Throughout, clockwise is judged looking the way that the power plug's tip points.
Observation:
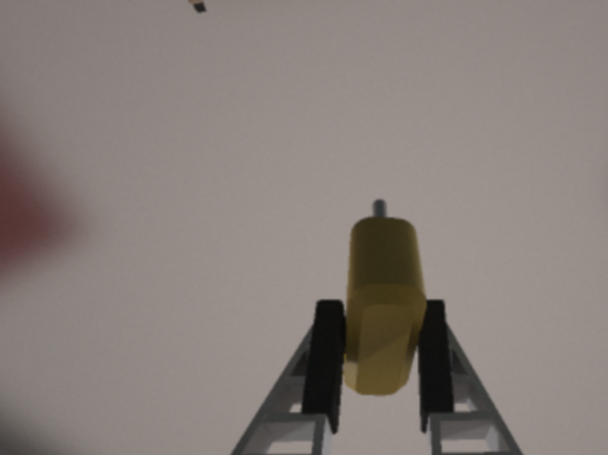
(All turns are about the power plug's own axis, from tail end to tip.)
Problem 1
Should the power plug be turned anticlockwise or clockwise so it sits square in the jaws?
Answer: anticlockwise
